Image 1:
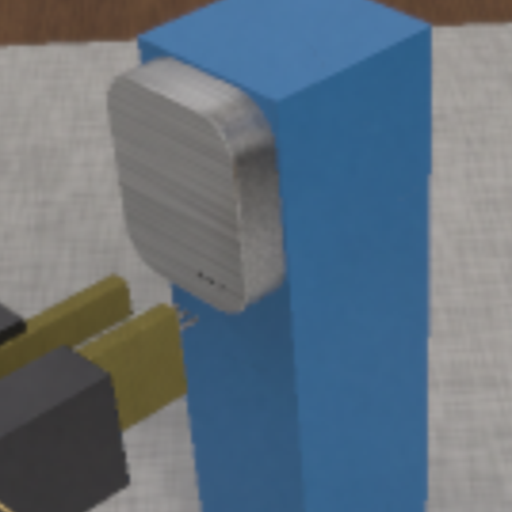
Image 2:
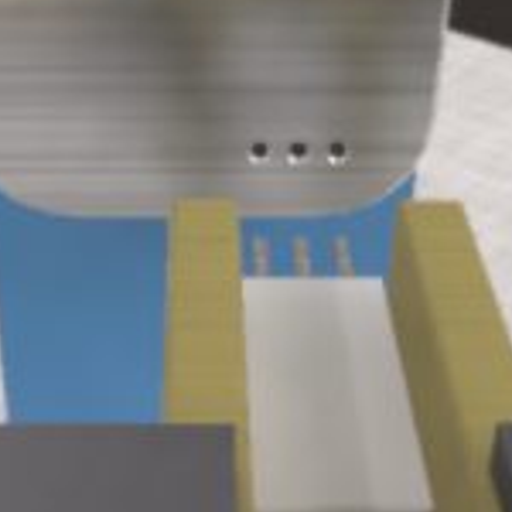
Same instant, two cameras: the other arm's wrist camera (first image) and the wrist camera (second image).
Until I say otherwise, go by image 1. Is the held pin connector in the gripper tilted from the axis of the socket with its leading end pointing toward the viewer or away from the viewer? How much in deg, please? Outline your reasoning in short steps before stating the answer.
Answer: If it were straight, the held pin connector would be seen about 60° from end-on
It's seen about 60° from end-on
Its rear end leans 60 - 60 = 0°
Answer: 0°
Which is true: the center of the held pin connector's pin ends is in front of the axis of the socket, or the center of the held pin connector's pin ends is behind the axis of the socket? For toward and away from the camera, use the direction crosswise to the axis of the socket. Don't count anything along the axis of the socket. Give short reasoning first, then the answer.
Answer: Image 1: leading end at [187, 312], socket at [210, 281]
Image 2: leading end at [299, 243], socket at [298, 152]
Let g be the gap along the axis, d the offset away from image 1's camera, and s the offset downward in image 1
s ≈ 3.4 mm
In image 1 it looks 8.2 mm out along the axis: 0.86 g + 0.52 d = 8.2
In image 2 it looks -1.0 mm across the axis (right is positive): -0.86 d + 0.52 s = -1.0
Solving: g = 7.6 mm, d = 3.2 mm
Answer: Behind
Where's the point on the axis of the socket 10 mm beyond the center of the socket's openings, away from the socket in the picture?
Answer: [177, 300]
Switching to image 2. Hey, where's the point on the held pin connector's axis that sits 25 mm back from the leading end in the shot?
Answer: [327, 453]
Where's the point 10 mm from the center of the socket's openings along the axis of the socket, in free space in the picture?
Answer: [307, 213]
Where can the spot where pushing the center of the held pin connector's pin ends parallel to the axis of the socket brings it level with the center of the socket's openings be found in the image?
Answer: [293, 196]
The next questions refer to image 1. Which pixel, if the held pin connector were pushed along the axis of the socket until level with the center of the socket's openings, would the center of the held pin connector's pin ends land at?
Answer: [212, 298]
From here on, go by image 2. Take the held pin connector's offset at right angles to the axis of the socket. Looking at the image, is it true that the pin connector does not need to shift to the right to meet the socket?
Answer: No
